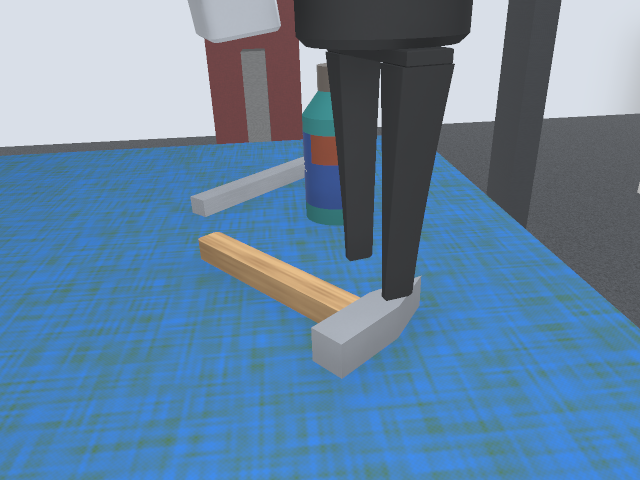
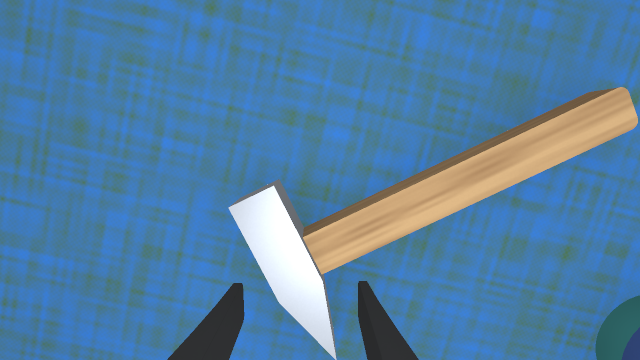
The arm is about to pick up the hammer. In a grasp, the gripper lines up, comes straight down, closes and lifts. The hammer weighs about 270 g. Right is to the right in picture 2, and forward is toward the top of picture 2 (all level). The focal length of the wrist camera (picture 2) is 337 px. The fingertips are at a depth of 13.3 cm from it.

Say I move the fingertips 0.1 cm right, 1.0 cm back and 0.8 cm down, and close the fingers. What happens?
The fingers miss it, and close on air.
